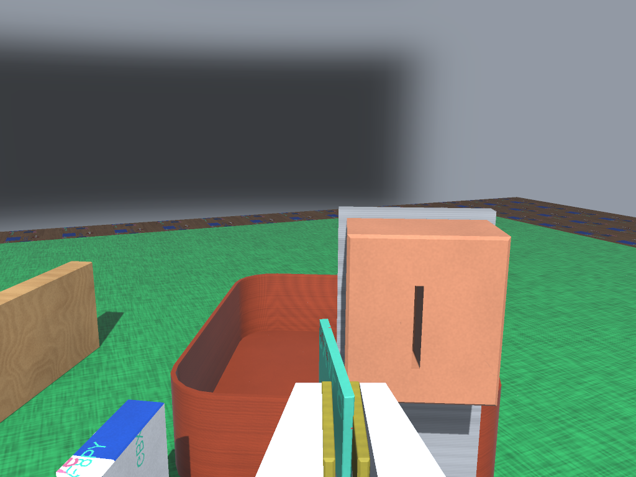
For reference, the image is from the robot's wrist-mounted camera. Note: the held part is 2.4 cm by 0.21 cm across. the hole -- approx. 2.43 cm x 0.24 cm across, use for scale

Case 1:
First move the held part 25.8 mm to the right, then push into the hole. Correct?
No. Tilt the held part's tail end 10° to the left and 9° nearer to the camera, pivoting on its leading end. Then make that move, and push it straight in.

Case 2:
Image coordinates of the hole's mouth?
(417, 328)

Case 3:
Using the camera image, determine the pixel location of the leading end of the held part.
(323, 360)

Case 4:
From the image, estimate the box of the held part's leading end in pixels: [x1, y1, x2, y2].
[318, 318, 327, 400]

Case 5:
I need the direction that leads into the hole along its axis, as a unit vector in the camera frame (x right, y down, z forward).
[0.05, -0.21, 0.98]

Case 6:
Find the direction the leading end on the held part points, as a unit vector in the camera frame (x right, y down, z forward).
[-0.15, -0.33, 0.93]

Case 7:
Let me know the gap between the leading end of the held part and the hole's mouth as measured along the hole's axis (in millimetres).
14.0 mm

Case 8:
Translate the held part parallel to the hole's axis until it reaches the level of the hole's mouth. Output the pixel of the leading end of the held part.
(325, 339)

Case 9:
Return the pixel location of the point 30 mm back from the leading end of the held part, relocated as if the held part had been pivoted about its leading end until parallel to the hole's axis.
(316, 426)

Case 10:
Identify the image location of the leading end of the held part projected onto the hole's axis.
(424, 349)

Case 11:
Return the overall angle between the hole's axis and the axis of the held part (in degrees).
13°
